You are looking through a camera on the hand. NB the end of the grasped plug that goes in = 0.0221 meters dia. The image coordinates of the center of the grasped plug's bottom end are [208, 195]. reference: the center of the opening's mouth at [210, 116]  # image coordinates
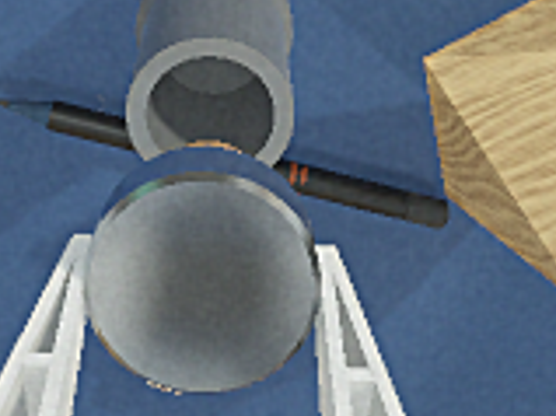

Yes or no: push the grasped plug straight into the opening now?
No. Swing the grasped plug's tail end 10.8° to the far side, pivoting on its tip. Shift the grasped plug 5.3 mm to the near side. Then push it straight in.
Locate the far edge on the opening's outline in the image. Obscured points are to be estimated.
[207, 172]
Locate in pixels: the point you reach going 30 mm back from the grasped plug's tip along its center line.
[203, 269]
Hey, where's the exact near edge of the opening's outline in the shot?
[212, 56]
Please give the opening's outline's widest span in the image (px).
129 px
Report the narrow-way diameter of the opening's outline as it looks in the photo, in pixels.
116 px
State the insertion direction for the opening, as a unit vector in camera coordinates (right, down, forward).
[0.02, -0.38, 0.92]
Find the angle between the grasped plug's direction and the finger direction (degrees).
21.0°
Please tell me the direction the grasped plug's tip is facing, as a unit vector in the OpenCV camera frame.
[0.03, -0.20, 0.98]
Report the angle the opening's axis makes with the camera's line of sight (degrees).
25.7°
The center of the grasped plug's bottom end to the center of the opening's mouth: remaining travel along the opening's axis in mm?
18.8 mm
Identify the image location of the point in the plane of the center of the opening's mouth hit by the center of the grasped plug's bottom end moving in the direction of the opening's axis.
[210, 142]
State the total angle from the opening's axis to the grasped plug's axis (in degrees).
10.8°
